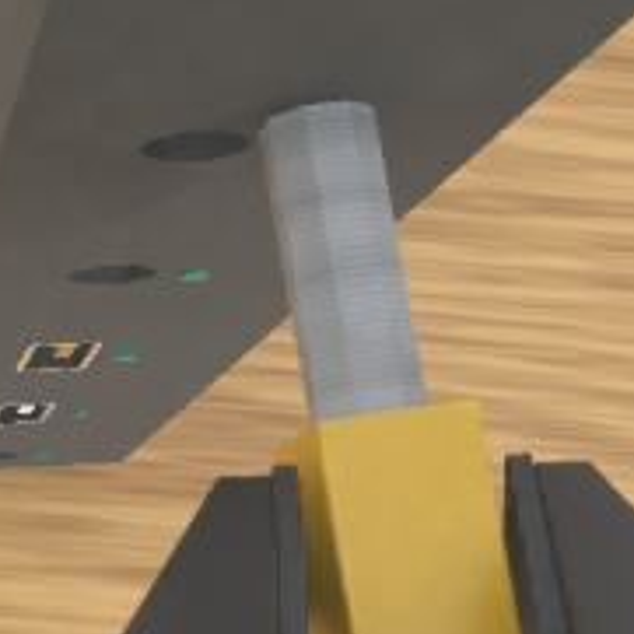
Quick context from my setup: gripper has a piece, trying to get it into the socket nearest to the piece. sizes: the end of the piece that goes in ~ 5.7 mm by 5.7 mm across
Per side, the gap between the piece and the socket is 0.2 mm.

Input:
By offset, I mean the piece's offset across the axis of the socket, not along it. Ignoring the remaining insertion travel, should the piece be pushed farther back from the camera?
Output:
Yes.

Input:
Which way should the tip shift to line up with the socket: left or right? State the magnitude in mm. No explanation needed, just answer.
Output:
left, 6 mm

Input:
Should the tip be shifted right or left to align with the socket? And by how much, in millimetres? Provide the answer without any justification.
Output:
left, 6 mm

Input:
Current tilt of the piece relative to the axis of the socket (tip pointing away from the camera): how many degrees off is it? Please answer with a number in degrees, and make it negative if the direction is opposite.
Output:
-1

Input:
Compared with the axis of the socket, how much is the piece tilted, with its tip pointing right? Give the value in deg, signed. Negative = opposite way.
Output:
-5

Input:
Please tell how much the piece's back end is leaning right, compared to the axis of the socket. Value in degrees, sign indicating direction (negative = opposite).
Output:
+5
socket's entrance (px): (196, 146)
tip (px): (315, 117)
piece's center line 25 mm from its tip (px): (399, 589)
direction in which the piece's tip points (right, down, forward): [-0.17, -0.98, 0.11]
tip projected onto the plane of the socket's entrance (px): (314, 109)
